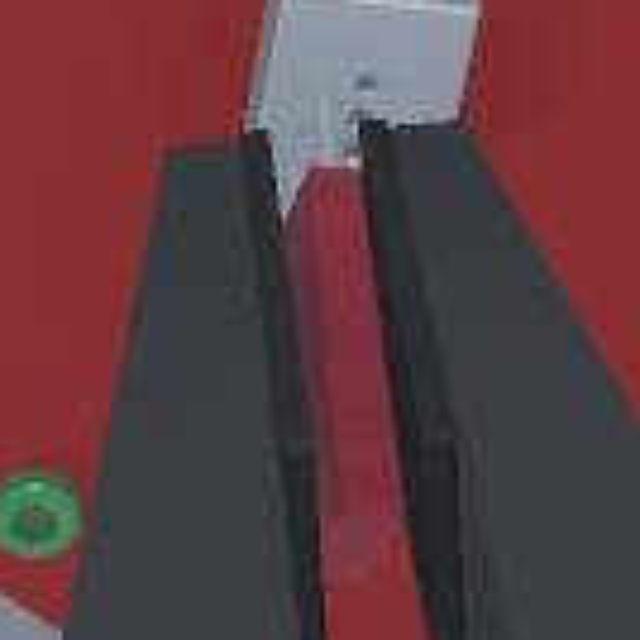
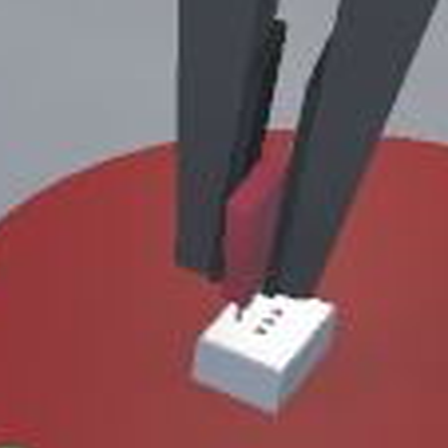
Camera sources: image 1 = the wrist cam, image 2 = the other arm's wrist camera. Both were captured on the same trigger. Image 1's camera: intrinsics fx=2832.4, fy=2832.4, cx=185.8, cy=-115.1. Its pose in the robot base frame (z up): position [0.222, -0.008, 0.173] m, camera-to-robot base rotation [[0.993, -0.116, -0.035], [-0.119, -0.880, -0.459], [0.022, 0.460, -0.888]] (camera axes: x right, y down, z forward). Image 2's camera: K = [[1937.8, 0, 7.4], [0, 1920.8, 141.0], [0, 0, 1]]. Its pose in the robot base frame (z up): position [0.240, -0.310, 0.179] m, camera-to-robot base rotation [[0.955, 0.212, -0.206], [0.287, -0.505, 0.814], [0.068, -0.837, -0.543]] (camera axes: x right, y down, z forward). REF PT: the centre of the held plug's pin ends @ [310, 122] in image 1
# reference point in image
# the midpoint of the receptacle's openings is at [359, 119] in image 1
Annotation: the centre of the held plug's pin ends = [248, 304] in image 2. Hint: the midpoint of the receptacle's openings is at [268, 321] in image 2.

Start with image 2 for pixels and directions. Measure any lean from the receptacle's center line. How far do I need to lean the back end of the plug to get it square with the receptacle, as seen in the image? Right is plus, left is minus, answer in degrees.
2°
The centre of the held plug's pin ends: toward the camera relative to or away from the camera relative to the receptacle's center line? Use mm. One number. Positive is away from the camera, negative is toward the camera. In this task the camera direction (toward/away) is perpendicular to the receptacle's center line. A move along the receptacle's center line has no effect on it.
+1.2
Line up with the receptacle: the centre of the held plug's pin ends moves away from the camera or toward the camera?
toward
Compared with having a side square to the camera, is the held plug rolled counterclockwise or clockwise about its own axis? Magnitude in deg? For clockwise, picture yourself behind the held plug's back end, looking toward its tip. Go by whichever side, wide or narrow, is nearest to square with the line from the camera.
Unclear from this view: somewhere between 32° clockwise and 2° counterclockwise. I'd look again from closer, or from another side.
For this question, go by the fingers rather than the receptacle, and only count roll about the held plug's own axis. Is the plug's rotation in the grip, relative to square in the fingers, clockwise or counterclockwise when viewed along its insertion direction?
Clockwise
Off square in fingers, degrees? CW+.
+16°
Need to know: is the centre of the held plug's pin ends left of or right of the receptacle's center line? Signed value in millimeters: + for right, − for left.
-3.0
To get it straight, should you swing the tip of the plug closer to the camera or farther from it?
closer
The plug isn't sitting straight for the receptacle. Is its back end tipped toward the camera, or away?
Toward
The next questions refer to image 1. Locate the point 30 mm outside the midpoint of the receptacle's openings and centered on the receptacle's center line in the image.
[402, 419]
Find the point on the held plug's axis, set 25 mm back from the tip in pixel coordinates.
[346, 484]
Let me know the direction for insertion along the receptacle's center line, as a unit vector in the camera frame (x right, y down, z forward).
[-0.02, -0.46, 0.89]
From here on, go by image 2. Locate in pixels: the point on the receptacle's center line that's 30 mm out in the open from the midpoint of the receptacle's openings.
[303, 132]
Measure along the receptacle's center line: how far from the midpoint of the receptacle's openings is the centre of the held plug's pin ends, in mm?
1.2 mm
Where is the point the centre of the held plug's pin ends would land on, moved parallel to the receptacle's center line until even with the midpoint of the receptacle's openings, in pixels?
[247, 311]
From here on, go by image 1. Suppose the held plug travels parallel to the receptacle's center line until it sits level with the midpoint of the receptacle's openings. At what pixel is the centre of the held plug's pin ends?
[309, 111]
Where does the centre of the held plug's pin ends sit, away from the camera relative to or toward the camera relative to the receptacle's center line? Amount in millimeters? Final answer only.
toward, 1.0 mm
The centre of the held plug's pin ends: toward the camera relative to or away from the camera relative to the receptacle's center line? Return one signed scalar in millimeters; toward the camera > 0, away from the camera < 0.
+1.0
